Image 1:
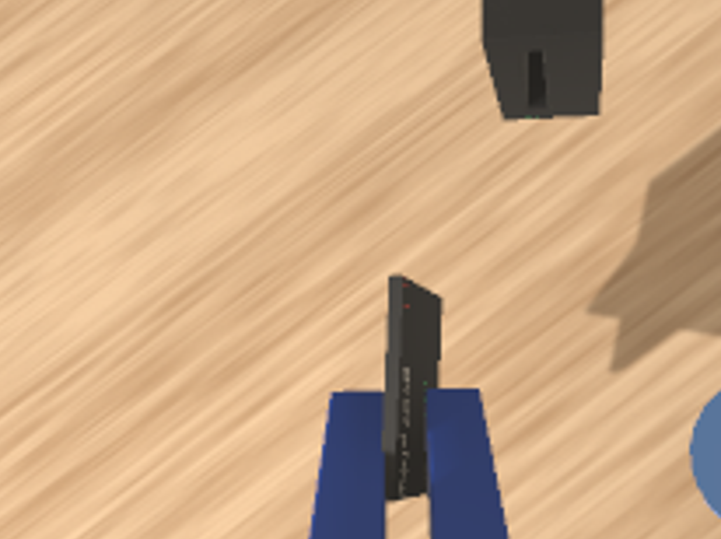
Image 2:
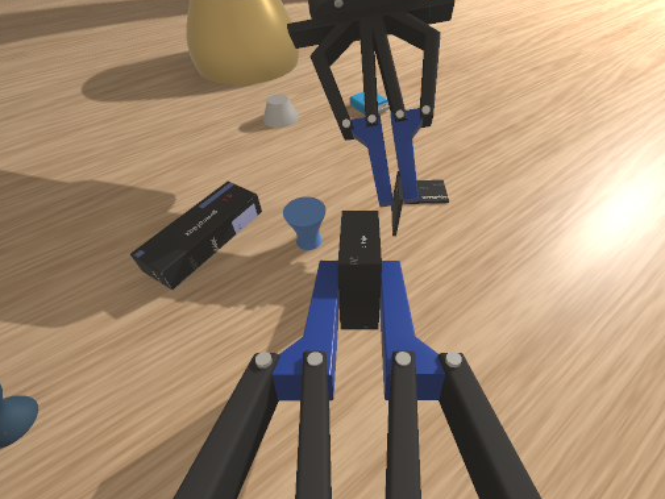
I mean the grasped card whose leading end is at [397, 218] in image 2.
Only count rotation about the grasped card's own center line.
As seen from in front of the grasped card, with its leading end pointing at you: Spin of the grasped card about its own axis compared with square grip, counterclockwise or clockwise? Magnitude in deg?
16 degrees clockwise
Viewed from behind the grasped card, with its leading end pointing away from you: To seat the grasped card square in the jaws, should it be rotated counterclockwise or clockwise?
Clockwise
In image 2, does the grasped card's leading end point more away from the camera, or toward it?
Toward
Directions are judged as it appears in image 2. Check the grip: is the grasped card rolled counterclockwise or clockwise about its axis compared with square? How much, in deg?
16 degrees clockwise
